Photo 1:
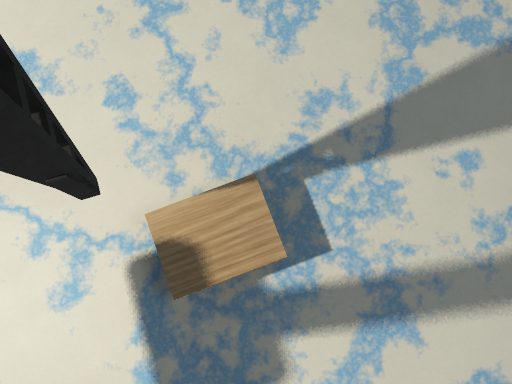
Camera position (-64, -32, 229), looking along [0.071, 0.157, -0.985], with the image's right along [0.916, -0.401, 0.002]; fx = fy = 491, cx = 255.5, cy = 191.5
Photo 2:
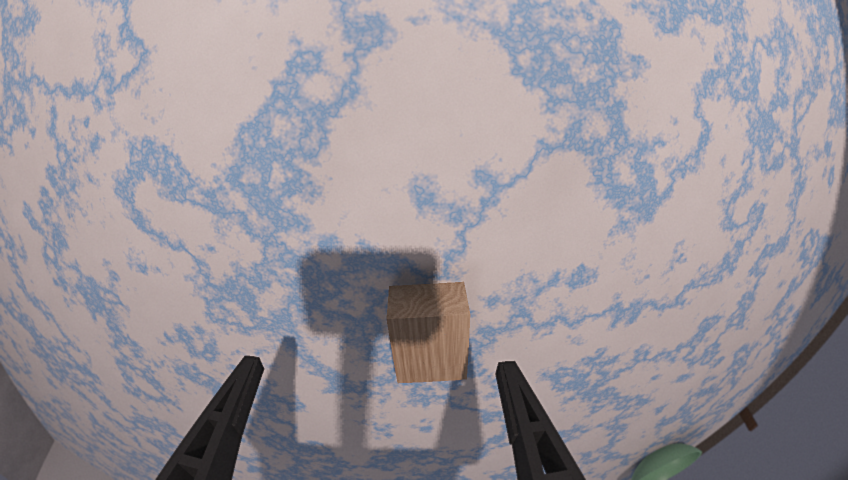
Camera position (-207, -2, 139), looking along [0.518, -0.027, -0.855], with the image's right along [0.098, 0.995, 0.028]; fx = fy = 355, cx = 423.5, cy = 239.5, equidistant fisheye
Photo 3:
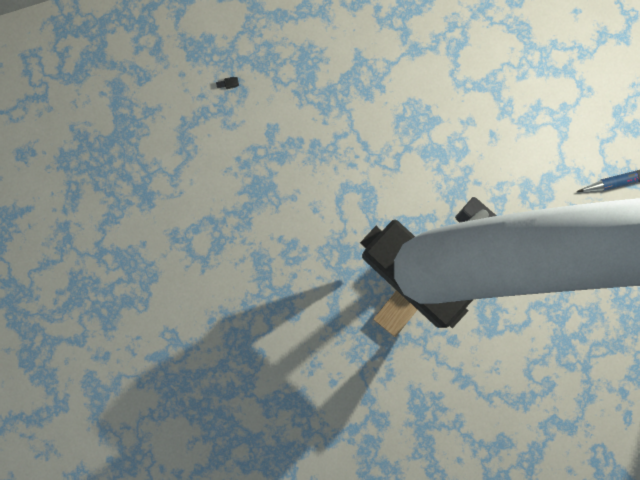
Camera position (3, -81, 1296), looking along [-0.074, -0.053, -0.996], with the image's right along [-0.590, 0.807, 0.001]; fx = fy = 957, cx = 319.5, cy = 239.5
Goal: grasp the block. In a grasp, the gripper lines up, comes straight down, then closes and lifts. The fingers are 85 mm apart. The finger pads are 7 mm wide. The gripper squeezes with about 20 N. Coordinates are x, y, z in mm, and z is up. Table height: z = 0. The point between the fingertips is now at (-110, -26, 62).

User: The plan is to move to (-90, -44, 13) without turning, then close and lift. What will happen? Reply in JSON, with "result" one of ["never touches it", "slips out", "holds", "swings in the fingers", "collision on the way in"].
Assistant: {"result": "collision on the way in"}
